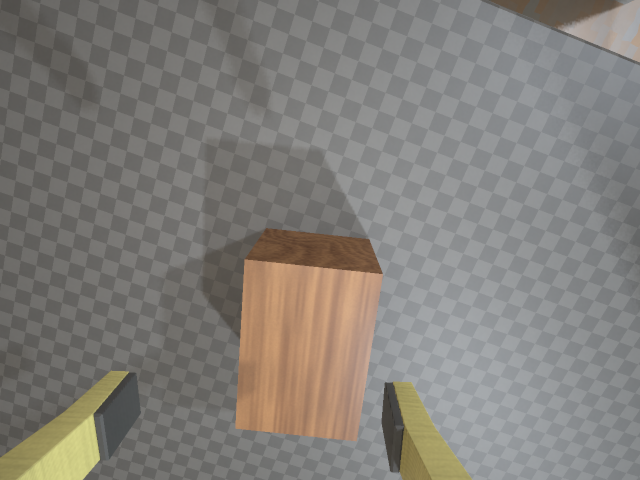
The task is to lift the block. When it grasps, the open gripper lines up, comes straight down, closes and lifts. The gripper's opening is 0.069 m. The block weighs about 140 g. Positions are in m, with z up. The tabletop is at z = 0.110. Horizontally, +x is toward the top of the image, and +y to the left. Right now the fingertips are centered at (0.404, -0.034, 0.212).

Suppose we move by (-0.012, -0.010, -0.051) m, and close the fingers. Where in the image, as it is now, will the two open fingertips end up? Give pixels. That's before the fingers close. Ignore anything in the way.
(226, 338) and (390, 344)

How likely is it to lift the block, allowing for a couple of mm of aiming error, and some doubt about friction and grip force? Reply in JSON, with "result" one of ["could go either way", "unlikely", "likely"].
{"result": "could go either way"}

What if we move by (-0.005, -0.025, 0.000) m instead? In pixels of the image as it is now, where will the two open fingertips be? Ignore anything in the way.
(227, 407) and (469, 417)

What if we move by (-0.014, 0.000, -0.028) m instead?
(181, 376) and (370, 383)

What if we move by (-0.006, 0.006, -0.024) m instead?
(157, 360) and (354, 368)

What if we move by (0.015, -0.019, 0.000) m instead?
(200, 347) and (454, 357)
